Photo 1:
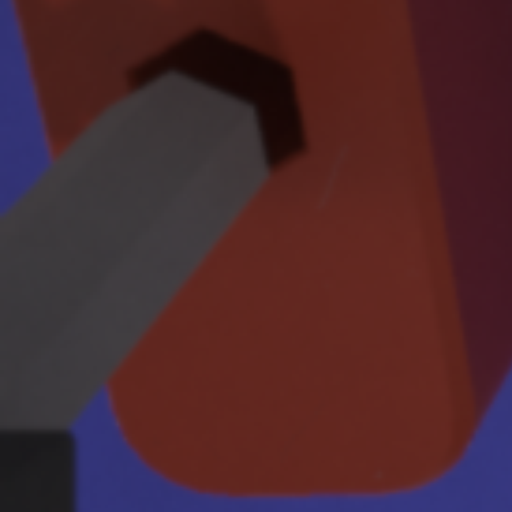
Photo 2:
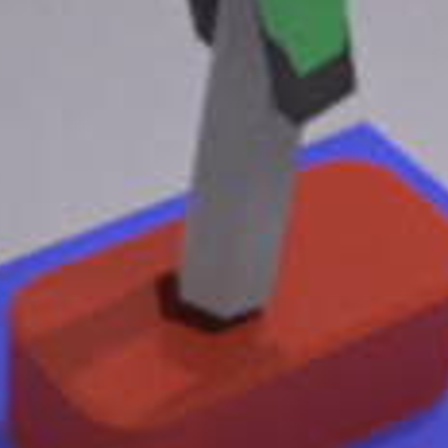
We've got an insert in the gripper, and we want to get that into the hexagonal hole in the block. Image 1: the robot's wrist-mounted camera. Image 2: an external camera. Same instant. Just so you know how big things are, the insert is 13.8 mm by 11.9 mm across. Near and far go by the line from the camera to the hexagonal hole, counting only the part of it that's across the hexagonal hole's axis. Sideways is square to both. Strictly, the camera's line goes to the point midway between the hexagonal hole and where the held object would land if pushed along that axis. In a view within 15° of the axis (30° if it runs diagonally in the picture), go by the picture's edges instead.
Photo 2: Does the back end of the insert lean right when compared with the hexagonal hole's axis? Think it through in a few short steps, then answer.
Tip at (221, 286)
30 mm back along its center line: (255, 103)
If it were straight, that would be at (242, 108)
The difference has a component of 12.2 px right
At about 7.94 px/mm, that's 12.2 / 7.94 = 1.5 mm
Its back end leans asin(1.5 / 30) = 3° that way, so its tip points left
Answer: yes
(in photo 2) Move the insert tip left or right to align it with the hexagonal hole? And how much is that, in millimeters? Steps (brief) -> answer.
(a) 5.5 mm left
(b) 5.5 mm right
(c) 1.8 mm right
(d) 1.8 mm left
Tip at (221, 286), hexagonal hole at (207, 295)
Gap along the axis ≈ 2.0 mm
Pushed straight in, it lands at (220, 297)
Its miss has a component of 13.3 px right
Scale that way ≈ 7.3 px/mm
Offset = 13.3 / 7.3 = 1.8 mm
Answer: d
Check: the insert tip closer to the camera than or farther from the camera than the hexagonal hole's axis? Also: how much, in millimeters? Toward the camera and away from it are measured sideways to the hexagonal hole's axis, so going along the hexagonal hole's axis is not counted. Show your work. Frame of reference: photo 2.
Photo 2: tip at (221, 286), hexagonal hole at (207, 295)
Photo 1: tip at (193, 137), hexagonal hole at (217, 111)
Let g be the gap along the axis, d the offset away from photo 2's camera, and s the offset to the right in photo 2
s ≈ 1.8 mm
In photo 2 it looks 1.4 mm out along the axis: 0.74 g + 0.67 d = 1.4
In photo 1 it looks 0.1 mm across the axis (down is positive): 0.99 d + 0.13 s = 0.1
Solving: g = 2.0 mm, d = -0.1 mm
Answer: 0.1 mm closer
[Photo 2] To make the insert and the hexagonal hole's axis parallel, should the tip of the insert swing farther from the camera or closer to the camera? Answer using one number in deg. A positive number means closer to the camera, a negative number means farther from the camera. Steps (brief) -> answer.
If it were straight, the insert would be seen about 48° from end-on
It's seen about 51° from end-on
Its back end leans 51 - 48 = 3° farther from the camera, so its tip points closer to the camera
Answer: -3
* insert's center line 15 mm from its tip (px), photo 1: (85, 258)
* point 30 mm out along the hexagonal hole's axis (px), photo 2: (226, 119)
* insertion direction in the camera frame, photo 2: [-0.04, 0.74, 0.67]
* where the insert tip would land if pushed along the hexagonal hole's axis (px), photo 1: (205, 125)
